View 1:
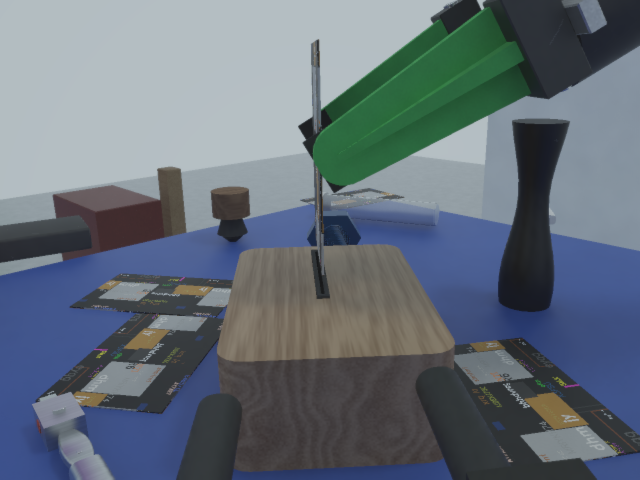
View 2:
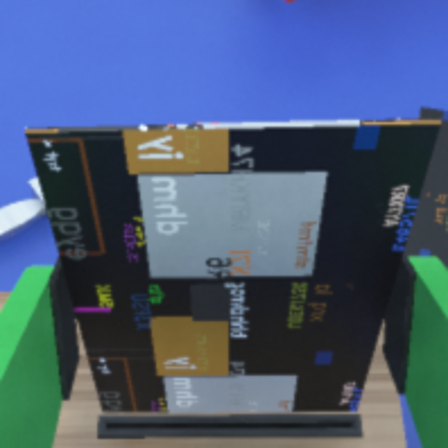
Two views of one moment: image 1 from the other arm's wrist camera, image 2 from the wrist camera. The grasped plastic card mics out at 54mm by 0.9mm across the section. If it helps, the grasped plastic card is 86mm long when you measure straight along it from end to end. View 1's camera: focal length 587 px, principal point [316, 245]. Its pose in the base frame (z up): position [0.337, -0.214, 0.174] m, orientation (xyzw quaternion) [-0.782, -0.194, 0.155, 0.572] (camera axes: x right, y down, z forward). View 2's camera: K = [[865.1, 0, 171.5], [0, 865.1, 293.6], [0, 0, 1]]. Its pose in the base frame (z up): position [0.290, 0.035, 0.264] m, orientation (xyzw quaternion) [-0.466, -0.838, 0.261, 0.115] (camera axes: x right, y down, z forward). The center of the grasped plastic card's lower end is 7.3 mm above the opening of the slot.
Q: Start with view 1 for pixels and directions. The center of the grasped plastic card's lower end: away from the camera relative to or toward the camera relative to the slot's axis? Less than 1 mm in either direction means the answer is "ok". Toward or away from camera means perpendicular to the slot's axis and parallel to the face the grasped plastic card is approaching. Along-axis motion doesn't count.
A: ok

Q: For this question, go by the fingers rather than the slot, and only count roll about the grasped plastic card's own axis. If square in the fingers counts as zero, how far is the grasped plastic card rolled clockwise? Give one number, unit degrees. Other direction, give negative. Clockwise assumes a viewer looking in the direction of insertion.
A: 1

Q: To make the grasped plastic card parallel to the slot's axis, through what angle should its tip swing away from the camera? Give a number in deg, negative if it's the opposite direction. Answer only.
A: 0
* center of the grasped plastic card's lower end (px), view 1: [319, 253]
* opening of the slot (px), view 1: [319, 269]
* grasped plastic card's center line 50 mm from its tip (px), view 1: [316, 136]
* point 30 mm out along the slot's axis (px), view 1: [318, 202]
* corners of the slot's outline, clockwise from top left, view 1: [315, 251], [317, 251], [324, 292], [321, 292]
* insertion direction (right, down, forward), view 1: [0.02, 0.95, 0.30]
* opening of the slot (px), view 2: [228, 424]
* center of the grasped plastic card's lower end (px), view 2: [228, 410]
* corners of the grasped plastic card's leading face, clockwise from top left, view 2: [109, 409], [349, 408], [350, 412], [109, 413]
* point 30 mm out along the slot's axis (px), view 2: [229, 359]
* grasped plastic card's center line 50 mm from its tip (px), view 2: [229, 279]
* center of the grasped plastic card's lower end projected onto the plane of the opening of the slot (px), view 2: [228, 425]
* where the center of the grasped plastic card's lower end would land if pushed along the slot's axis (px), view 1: [319, 269]
